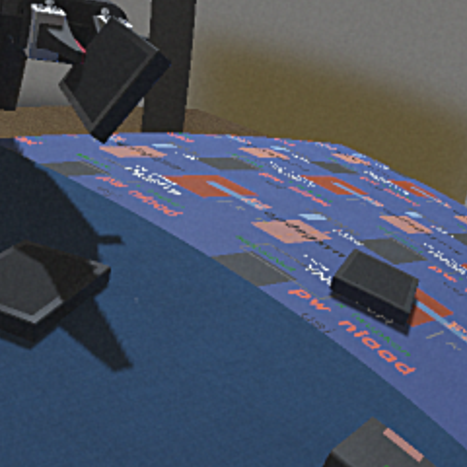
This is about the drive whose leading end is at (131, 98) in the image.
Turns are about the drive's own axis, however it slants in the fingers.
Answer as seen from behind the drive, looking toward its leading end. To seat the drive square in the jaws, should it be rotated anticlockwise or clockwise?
Clockwise
